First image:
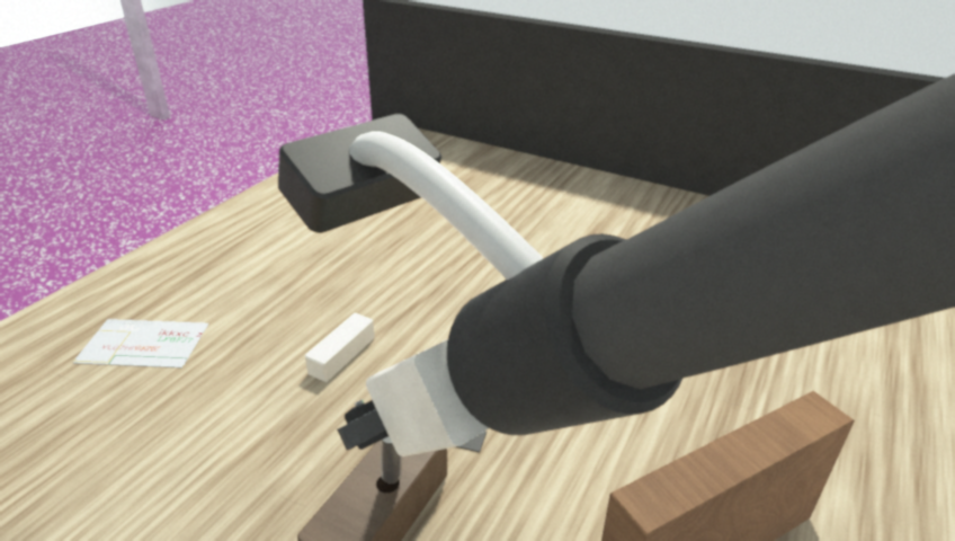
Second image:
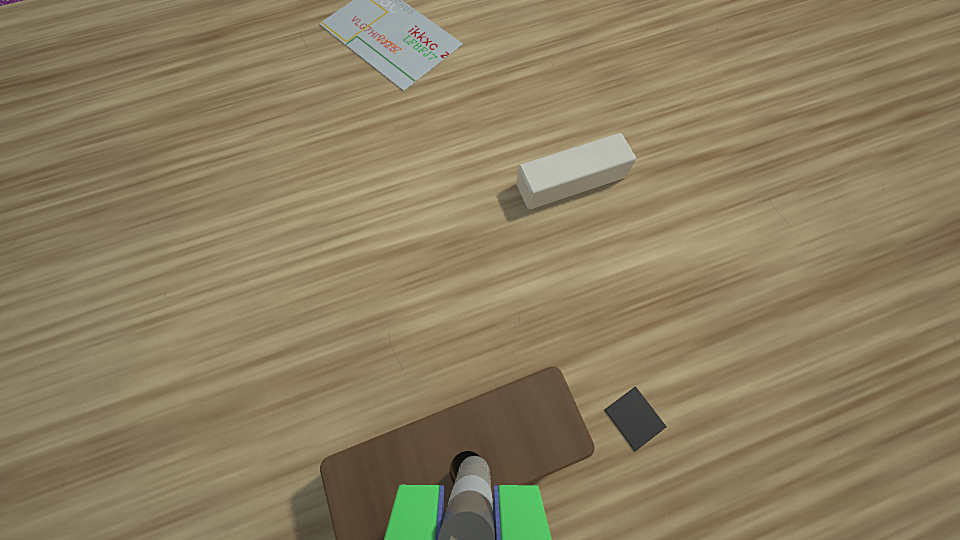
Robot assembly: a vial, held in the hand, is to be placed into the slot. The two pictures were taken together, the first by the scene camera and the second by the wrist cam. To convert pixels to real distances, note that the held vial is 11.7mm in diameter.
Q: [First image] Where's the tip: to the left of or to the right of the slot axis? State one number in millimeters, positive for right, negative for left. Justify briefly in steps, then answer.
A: Tip at (391, 475), slot at (387, 483)
Gap along the axis ≈ 4.8 mm
Pushed straight in, it lands at (391, 481)
Its miss has a component of 4.2 px right
Scale that way ≈ 1.75 px/mm
Offset = 4.2 / 1.75 = 2.4 mm
Answer: 2.4
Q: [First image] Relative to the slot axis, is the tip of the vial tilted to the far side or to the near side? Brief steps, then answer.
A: If it were straight, the vial would be seen about 40° from end-on
It's seen about 36° from end-on
Its tail end leans 40 - 36 = 4° to the near side, so its tip points to the far side
Answer: far side
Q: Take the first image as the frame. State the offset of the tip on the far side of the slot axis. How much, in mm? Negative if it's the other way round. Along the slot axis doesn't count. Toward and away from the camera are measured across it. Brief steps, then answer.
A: Tip at (391, 475), slot at (387, 483)
Gap along the axis ≈ 4.8 mm
Pushed straight in, it lands at (391, 481)
Its miss has a component of 1.6 px to the far side
Scale that way ≈ 1.4 px/mm
Offset = 1.6 / 1.4 = 1.1 mm
Answer: 1.1
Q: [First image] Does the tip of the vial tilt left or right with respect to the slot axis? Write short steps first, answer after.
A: Tip at (391, 475)
30 mm back along its center line: (391, 442)
If it were straight, that would be at (388, 439)
The difference has a component of 2.6 px right
At about 1.84 px/mm, that's 2.6 / 1.84 = 1.4 mm
Its tail end leans asin(1.4 / 30) = 3° that way, so its tip points left
Answer: left
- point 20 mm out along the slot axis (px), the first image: (385, 459)
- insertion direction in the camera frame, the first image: [-0.01, 0.83, 0.56]
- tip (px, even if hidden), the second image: (474, 472)
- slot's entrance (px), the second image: (467, 470)
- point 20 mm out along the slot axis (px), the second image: (465, 476)
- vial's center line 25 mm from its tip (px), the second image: (472, 488)
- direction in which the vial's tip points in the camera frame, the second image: [0.01, 0.27, 0.96]
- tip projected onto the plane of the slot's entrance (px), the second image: (474, 471)
